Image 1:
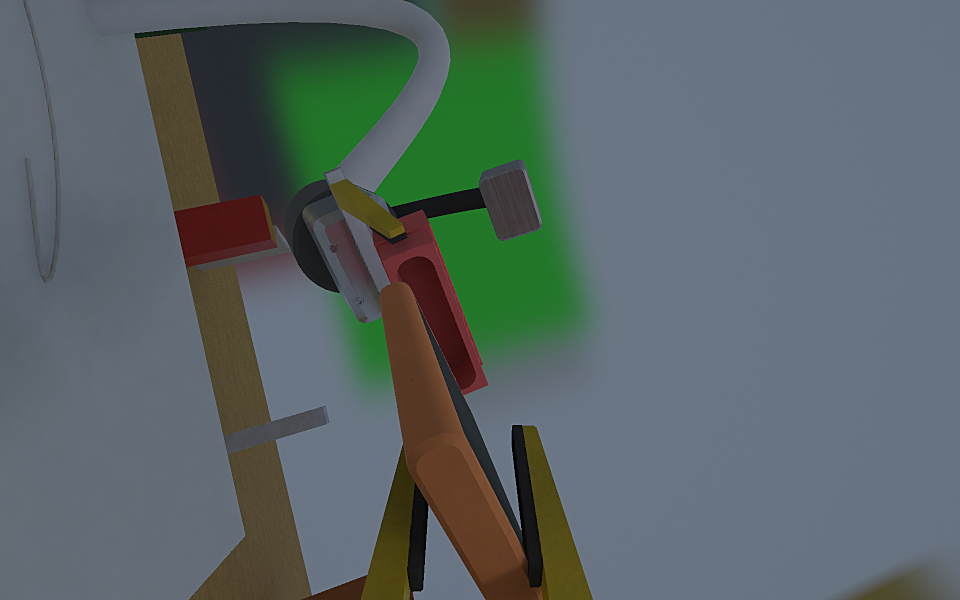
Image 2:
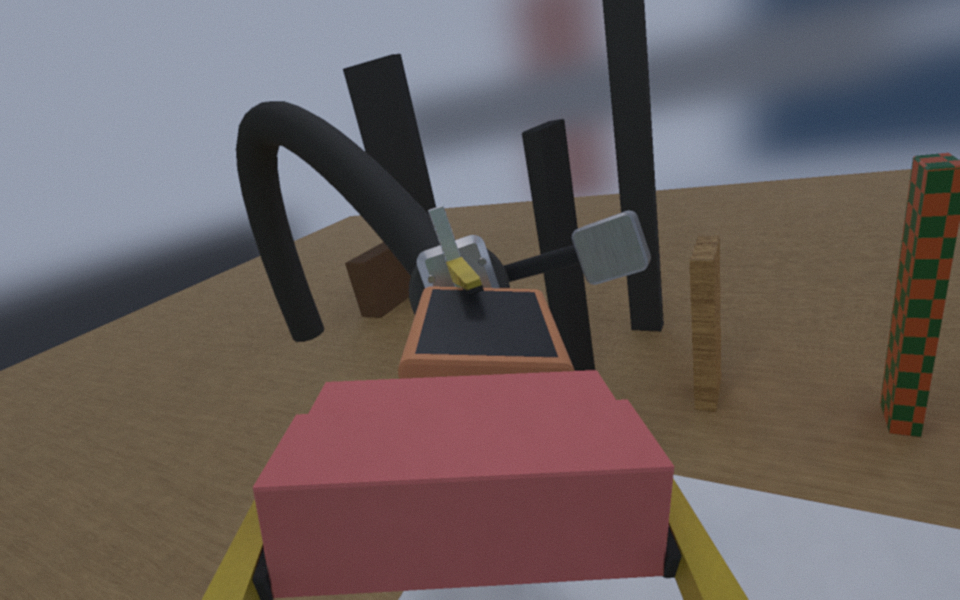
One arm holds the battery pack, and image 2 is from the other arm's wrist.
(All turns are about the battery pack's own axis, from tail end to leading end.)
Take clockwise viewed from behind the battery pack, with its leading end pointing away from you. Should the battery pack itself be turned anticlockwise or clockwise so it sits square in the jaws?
Clockwise
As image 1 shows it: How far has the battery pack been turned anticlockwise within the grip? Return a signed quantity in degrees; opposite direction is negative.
21
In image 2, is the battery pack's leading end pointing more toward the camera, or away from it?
Toward
